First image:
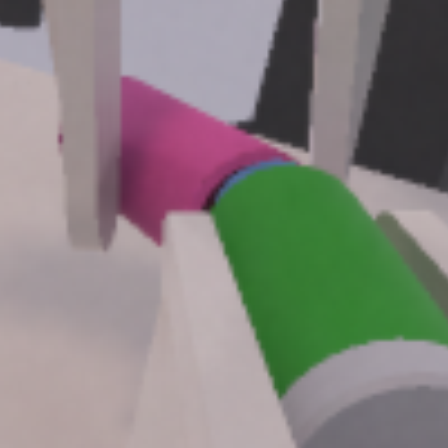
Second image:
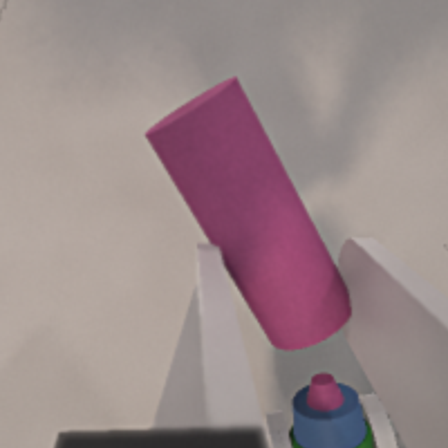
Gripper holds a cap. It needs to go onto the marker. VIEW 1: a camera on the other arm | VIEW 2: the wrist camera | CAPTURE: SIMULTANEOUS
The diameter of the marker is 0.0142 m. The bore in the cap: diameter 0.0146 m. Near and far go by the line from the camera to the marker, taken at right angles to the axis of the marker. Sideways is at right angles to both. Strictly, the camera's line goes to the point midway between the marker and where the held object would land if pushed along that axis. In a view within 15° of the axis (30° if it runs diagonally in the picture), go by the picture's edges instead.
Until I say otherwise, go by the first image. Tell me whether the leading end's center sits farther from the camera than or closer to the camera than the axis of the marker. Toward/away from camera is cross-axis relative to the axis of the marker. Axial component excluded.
farther

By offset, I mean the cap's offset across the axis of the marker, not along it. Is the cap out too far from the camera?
Yes

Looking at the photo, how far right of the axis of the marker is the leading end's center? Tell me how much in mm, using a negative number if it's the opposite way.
-2.1

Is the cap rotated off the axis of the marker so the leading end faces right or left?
right
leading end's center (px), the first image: [253, 224]
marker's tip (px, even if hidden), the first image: [266, 205]
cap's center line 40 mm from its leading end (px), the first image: [131, 145]
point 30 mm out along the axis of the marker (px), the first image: [233, 136]
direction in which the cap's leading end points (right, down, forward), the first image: [0.33, 0.36, -0.87]
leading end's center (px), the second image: [311, 321]
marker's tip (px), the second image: [322, 378]
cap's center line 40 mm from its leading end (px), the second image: [209, 141]
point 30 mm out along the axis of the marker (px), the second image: [302, 232]
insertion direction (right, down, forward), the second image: [0.21, 0.90, 0.38]
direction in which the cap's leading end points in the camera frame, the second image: [0.51, 0.79, 0.33]
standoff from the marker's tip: 10.0 mm
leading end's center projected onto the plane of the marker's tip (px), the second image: [317, 364]
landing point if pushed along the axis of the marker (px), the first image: [266, 253]
